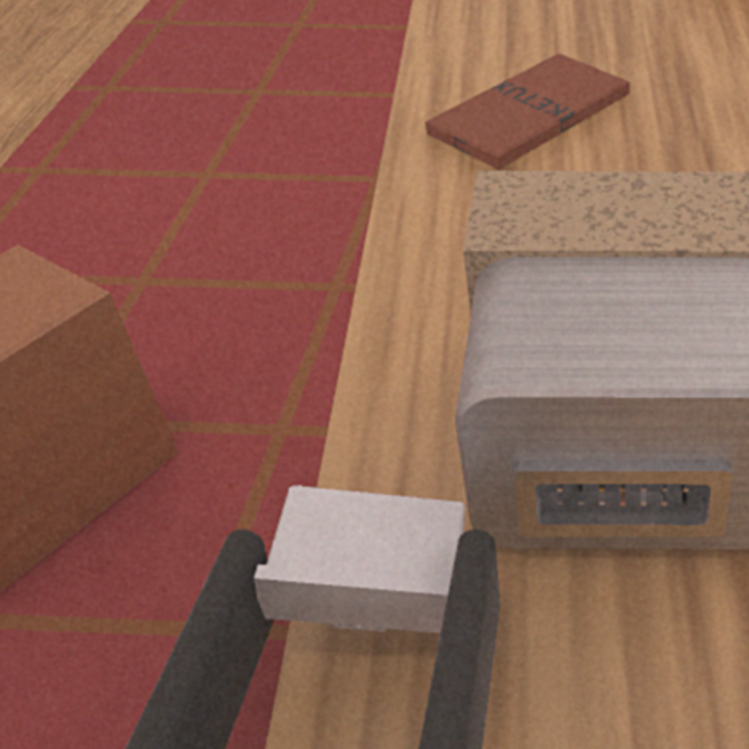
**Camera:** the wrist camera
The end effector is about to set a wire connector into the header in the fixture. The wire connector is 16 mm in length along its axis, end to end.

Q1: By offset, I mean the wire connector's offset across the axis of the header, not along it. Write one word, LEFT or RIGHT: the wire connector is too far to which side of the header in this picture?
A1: LEFT
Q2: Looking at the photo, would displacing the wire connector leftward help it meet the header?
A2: No
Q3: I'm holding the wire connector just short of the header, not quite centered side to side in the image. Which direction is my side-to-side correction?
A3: Rightward.
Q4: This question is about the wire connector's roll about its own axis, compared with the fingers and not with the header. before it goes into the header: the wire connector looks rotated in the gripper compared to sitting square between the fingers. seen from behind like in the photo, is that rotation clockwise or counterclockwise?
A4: clockwise
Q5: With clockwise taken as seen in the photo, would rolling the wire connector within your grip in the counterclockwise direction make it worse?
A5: No
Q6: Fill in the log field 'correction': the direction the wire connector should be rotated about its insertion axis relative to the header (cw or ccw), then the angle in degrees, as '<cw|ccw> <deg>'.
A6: ccw 9
